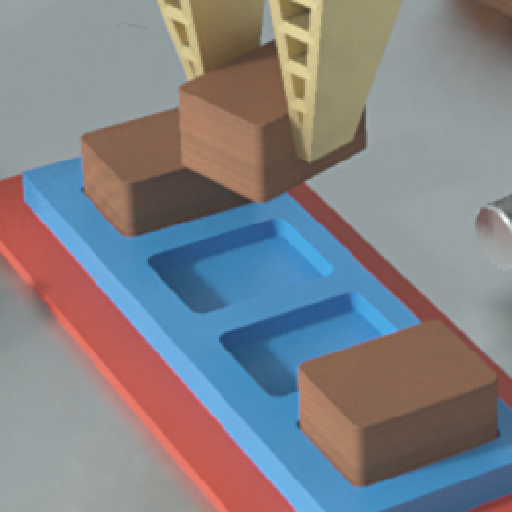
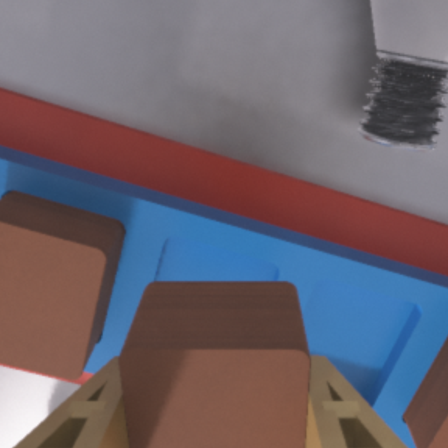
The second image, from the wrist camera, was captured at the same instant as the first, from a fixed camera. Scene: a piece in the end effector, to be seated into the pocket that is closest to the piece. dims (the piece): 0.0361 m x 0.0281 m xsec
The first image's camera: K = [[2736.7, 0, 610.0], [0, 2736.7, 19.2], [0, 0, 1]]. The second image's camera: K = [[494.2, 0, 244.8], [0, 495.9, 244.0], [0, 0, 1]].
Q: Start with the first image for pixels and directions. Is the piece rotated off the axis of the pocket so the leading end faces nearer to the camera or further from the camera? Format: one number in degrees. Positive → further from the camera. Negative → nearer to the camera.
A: 0
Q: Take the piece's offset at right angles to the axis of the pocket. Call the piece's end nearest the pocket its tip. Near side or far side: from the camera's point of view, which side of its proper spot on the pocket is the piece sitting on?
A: Far side
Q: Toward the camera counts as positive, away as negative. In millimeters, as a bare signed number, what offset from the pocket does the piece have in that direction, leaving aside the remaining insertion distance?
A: -0.8
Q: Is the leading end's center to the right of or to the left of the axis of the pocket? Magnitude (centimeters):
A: 0.94 cm right
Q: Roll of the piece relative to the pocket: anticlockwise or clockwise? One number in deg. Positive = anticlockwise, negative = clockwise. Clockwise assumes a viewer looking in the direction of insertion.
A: 17
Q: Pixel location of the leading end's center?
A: [275, 155]
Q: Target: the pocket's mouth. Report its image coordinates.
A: [239, 264]
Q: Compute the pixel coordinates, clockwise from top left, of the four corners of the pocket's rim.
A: [142, 257], [280, 215], [337, 271], [195, 316]
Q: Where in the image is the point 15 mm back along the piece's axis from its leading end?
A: [273, 99]
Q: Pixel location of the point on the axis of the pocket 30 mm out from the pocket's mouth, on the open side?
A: [235, 157]
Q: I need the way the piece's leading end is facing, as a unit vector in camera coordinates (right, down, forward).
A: [-0.03, 0.89, 0.46]
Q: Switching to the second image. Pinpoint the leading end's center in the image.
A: [222, 361]
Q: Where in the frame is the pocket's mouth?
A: [205, 313]
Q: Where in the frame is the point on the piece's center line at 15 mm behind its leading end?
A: [218, 417]
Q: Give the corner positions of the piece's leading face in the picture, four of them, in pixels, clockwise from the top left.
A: [142, 280], [298, 280], [290, 432], [157, 432]
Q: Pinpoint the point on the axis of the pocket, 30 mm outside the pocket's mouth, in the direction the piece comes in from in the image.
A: [194, 392]
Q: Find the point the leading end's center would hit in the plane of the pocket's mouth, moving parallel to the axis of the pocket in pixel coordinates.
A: [227, 287]
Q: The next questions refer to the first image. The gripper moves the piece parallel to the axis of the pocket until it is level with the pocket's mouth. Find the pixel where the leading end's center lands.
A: [278, 261]
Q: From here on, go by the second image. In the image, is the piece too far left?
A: No
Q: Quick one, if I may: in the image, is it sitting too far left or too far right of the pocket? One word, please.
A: right
